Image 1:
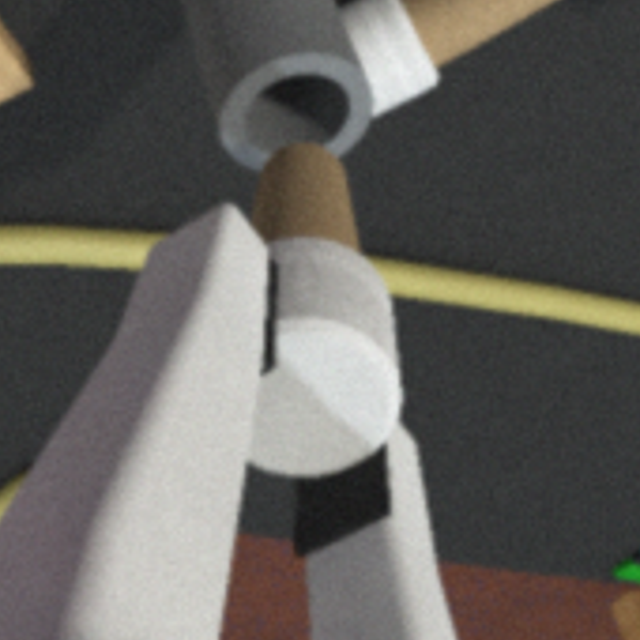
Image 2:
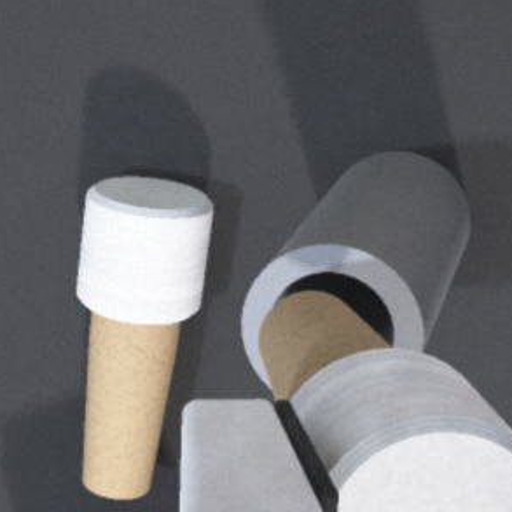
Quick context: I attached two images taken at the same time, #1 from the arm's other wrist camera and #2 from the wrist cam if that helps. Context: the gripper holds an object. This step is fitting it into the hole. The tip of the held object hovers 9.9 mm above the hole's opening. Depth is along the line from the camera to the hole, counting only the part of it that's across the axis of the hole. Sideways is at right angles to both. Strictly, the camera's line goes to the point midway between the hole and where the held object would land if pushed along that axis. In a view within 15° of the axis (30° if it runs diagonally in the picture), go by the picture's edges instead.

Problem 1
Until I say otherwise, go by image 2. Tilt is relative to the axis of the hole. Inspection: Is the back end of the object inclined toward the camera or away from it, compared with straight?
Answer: The back end is inclined 12° toward the camera.
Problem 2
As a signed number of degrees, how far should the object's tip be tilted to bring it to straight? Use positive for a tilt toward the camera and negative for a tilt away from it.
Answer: +12°
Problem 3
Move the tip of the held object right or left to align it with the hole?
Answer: right
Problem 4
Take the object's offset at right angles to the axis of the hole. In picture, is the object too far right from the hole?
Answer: No
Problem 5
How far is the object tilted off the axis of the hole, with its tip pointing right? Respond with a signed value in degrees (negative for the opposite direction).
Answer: -19
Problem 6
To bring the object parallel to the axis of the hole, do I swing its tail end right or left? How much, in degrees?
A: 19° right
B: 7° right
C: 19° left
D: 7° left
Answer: C
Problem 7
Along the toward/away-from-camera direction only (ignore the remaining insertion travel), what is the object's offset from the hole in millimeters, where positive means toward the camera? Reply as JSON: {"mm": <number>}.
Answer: {"mm": 2}
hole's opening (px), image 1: (297, 115)
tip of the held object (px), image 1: (302, 181)
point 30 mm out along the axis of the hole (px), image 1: (361, 291)
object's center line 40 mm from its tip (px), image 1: (303, 365)
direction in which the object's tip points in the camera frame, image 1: [-0.01, -0.45, 0.89]
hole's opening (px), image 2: (330, 331)
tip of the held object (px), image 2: (308, 339)
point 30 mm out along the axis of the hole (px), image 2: (269, 434)
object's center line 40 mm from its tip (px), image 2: (411, 498)
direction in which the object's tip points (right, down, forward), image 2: [-0.01, -0.29, 0.96]
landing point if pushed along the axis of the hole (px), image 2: (326, 310)
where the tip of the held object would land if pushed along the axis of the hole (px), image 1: (283, 128)
